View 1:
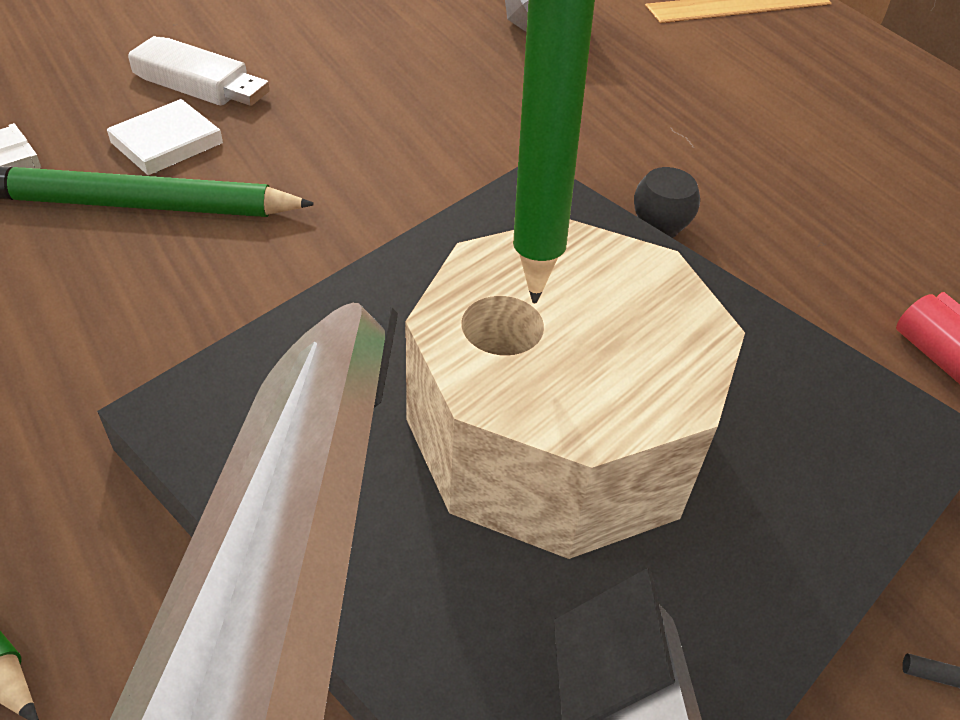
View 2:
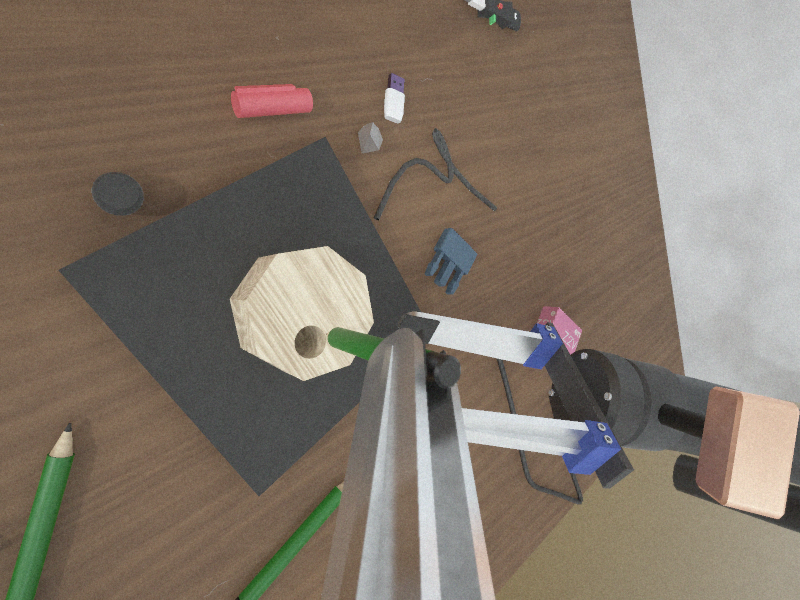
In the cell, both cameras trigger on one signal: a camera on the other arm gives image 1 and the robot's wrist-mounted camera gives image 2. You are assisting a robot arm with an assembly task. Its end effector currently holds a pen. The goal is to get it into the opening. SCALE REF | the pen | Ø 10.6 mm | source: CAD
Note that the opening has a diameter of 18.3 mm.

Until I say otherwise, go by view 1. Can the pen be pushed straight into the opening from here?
Not yet. Tilt the pen's tail end 2° to the right and 3° nearer to the camera, pivoting on its leading end. Move the pen 6 mm to the left and 3 mm further from the camera. Then guide it straight in.
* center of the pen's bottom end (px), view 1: (534, 302)
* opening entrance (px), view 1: (502, 324)
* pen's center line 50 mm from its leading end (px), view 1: (554, 79)
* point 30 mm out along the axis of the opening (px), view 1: (513, 218)
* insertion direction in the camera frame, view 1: [-0.05, 0.67, 0.74]
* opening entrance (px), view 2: (310, 342)
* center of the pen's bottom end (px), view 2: (326, 334)
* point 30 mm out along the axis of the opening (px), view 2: (334, 348)
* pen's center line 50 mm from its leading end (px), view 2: (368, 347)
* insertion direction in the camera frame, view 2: [-0.58, -0.02, 0.81]
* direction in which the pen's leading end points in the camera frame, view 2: [-0.53, -0.04, 0.85]
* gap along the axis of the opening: 11 mm
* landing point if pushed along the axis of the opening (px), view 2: (318, 332)
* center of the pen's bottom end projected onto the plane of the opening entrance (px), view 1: (529, 337)
